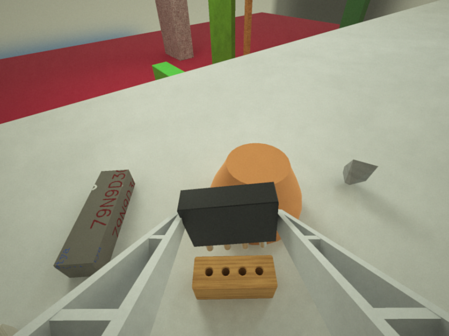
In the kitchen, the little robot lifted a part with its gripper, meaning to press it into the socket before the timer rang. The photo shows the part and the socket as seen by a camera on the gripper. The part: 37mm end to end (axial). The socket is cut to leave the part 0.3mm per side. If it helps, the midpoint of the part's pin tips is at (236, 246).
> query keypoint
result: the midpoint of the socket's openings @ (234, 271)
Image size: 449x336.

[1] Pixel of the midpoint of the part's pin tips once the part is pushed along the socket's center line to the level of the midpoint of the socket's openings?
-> (236, 259)
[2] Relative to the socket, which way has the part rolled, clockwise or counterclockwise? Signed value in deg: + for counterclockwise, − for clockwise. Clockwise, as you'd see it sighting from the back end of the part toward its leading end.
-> 0
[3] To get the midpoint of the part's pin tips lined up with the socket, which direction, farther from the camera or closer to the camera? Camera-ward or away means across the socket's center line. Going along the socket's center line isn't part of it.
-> closer
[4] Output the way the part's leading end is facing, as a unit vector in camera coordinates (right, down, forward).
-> [0.13, 0.72, 0.69]
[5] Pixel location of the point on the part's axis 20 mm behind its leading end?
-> (231, 222)
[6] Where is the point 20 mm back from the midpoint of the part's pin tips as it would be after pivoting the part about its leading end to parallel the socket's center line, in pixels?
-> (236, 221)
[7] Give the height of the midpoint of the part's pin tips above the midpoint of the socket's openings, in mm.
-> 13.6
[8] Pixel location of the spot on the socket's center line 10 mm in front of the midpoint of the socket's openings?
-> (234, 262)
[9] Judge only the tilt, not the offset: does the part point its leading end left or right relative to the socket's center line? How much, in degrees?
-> 6° right
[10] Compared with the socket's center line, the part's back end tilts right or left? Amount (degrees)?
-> 6° left
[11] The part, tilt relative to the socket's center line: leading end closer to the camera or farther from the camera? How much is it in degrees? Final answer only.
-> 0°
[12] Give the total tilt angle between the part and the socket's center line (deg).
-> 6
